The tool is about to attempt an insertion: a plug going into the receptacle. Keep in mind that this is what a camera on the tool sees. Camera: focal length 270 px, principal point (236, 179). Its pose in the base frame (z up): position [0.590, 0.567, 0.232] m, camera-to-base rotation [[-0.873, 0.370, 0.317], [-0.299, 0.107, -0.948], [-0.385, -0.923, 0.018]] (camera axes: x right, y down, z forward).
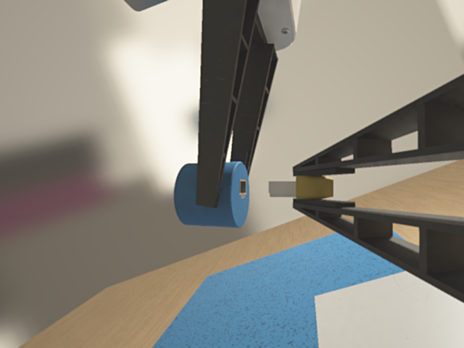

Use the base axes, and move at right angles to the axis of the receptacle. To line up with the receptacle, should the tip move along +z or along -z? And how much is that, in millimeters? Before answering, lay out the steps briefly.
Move toward the bottom of the picture ≈ 0.0 mm, along [0.37, 0.13, -0.92]
Move to the far side ≈ 0.0 mm, along [0.05, -0.99, -0.13]
z: 0.0 × -0.92 + 0.0 × -0.13 = 0.0 mm
Answer: 0.0 mm
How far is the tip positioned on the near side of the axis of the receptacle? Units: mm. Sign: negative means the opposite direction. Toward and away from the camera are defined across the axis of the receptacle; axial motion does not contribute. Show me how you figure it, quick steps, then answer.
Tip at (270, 187), receptacle at (243, 187)
Gap along the axis ≈ 16.3 mm
Pushed straight in, it lands at (243, 187)
Its miss has a component of 0.0 px to the far side
Scale that way ≈ 0.47 px/mm
Offset = 0.0 / 0.47 = 0.0 mm
Answer: 0.0
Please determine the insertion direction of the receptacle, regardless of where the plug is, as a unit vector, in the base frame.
[0.93, 0.00, 0.37]
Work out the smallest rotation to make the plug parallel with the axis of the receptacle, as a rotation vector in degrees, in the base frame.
[0, 0, 0]
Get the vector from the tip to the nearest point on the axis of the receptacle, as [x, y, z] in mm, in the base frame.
[0.0, 0.0, 0.0]
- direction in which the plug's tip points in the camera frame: [-0.95, 0.00, 0.30]
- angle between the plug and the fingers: 56 degrees
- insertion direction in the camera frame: [-0.95, 0.00, 0.30]
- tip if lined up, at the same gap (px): (270, 187)
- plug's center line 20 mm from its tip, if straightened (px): (306, 187)
